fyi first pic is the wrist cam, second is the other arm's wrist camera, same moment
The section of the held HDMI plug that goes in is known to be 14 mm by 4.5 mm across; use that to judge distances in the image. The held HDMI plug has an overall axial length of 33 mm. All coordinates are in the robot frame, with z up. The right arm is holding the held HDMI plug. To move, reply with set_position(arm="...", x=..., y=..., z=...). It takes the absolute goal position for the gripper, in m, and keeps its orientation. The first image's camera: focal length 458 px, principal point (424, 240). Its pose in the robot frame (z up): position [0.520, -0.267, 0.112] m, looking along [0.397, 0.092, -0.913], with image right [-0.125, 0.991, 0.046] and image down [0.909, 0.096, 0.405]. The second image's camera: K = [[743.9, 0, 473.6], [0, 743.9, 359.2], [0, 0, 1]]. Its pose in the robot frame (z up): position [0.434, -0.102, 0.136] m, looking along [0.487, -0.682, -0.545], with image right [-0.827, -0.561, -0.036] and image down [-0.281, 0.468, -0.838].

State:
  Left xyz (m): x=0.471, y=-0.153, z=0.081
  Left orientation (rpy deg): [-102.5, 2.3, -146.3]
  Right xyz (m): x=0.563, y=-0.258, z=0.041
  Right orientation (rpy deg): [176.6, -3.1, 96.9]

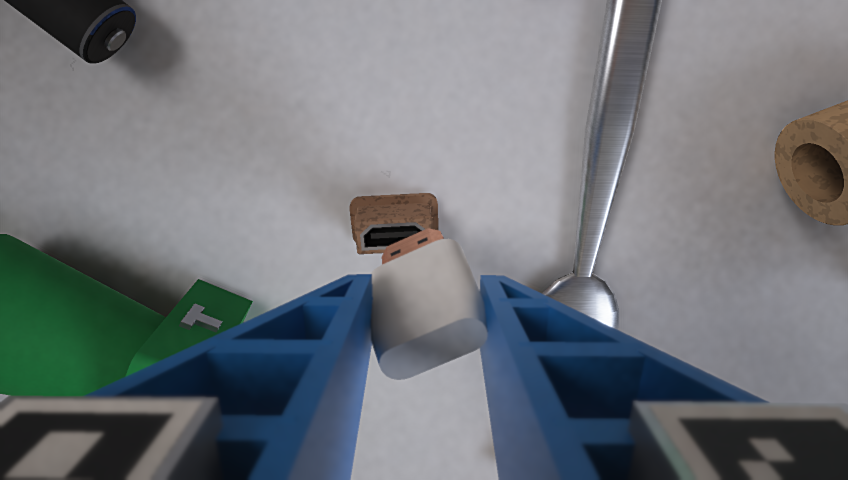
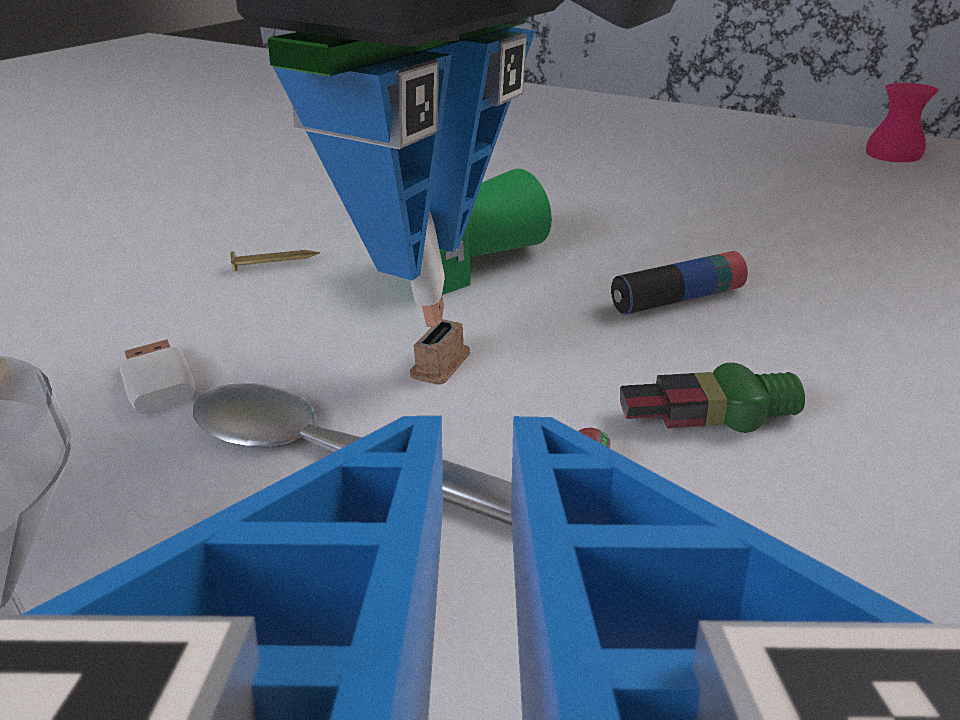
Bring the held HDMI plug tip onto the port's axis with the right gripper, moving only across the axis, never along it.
set_position(arm="right", x=0.565, y=-0.262, z=0.041)
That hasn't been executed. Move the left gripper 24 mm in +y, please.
set_position(arm="left", x=0.471, y=-0.129, z=0.081)
